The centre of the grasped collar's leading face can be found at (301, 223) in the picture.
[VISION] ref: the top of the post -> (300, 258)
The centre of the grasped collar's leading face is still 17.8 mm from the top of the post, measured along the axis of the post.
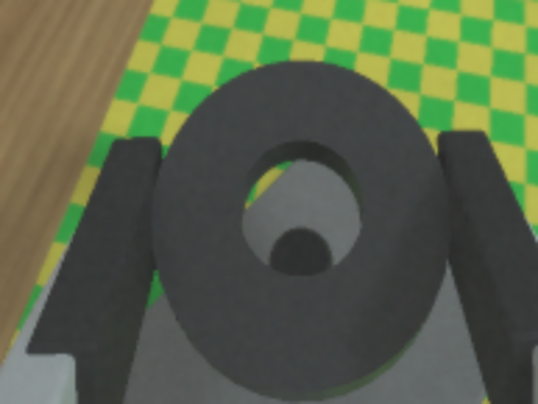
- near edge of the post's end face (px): (301, 289)
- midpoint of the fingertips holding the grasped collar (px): (300, 183)
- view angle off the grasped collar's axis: 15.5 degrees
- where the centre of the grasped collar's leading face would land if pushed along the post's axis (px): (302, 275)
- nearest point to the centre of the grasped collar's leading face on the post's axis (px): (299, 205)
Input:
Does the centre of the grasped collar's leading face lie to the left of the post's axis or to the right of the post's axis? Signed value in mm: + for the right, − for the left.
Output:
0.2
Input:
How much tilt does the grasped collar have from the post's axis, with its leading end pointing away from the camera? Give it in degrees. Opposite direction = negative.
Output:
8.6
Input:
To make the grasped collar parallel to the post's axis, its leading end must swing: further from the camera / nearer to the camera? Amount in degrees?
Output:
8.6 degrees nearer
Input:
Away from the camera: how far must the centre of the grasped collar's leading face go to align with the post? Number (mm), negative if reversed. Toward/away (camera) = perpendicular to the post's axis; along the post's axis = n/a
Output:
2.5
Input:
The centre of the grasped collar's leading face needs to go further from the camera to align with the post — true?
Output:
yes
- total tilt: 8.6 degrees
